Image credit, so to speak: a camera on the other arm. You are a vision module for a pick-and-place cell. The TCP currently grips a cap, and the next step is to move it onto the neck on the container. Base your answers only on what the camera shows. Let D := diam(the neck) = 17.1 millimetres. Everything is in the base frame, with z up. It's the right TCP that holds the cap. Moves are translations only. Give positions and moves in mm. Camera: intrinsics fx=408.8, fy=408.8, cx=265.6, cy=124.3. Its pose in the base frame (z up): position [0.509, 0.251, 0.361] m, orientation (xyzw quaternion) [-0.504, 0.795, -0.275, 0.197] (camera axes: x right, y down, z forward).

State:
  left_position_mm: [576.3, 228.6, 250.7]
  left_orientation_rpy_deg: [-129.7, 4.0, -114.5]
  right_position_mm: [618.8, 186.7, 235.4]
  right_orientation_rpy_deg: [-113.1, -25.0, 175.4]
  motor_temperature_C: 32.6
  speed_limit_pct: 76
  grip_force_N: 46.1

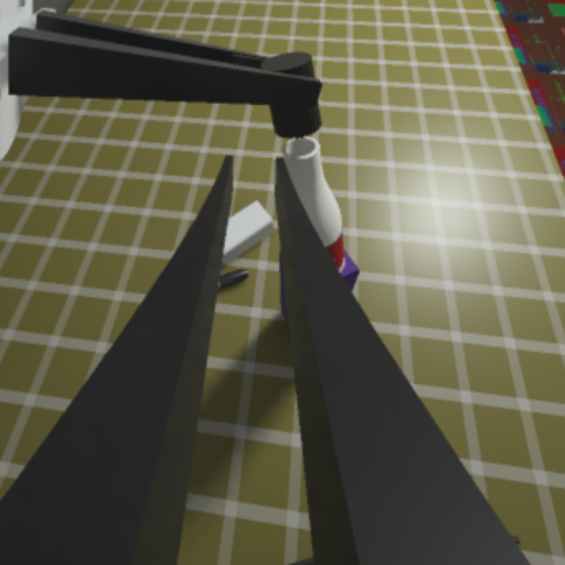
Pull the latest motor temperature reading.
32.6 C
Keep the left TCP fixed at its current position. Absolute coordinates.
[576.3, 228.6, 250.7]
